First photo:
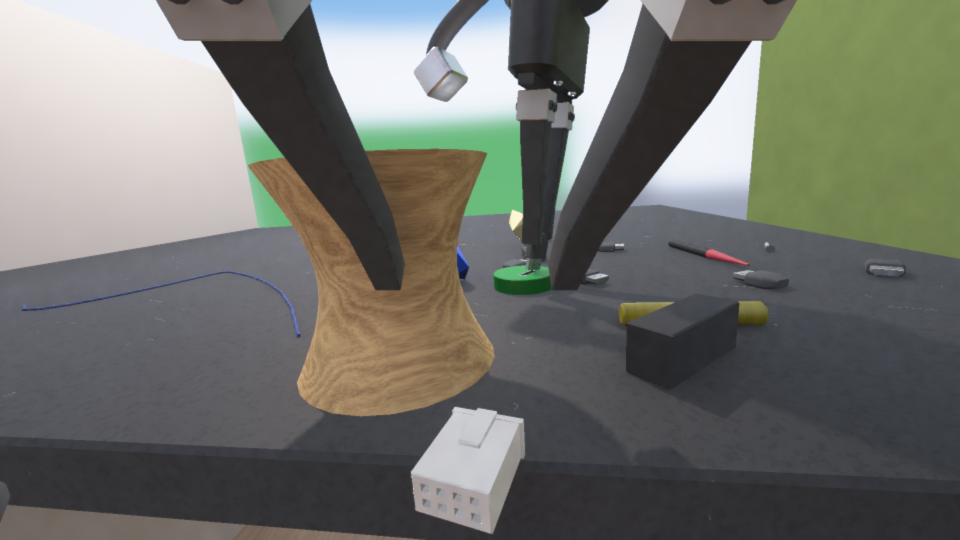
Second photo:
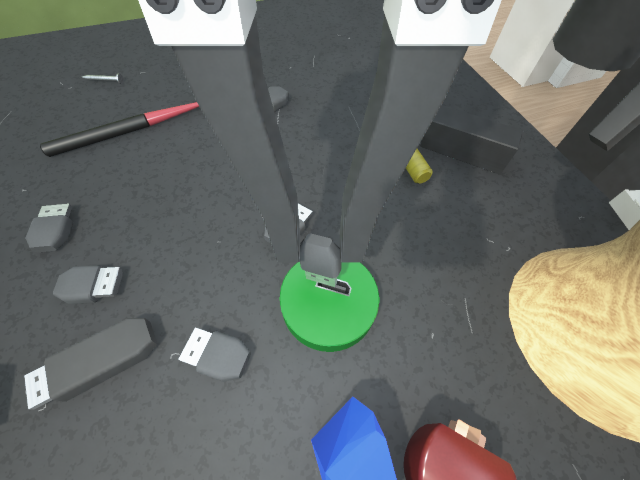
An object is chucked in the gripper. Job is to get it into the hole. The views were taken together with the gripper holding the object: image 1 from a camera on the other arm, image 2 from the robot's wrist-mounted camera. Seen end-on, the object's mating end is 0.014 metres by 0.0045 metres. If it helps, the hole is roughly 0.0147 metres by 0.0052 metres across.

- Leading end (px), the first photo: [533, 269]
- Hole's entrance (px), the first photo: [528, 273]
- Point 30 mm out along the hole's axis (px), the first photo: [526, 232]
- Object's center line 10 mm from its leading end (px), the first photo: [535, 256]
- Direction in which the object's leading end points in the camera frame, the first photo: [-0.12, 0.97, 0.22]
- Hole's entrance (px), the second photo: [334, 285]
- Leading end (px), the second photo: [322, 279]
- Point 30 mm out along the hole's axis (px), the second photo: [337, 253]
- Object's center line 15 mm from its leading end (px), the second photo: [320, 259]
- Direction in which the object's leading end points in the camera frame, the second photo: [0.07, 0.66, 0.75]
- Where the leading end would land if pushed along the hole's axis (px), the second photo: [322, 280]
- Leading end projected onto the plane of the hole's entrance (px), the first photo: [533, 271]

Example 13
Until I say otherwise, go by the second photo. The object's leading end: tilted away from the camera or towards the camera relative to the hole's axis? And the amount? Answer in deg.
10° towards

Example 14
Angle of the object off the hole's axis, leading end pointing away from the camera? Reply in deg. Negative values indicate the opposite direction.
-10

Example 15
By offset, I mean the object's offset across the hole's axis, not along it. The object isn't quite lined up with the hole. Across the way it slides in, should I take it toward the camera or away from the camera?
toward

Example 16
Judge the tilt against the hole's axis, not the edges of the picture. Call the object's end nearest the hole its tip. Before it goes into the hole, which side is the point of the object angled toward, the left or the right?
It's angled toward the right.

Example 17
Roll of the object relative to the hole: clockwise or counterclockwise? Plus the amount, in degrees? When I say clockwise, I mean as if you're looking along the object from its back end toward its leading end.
4° clockwise
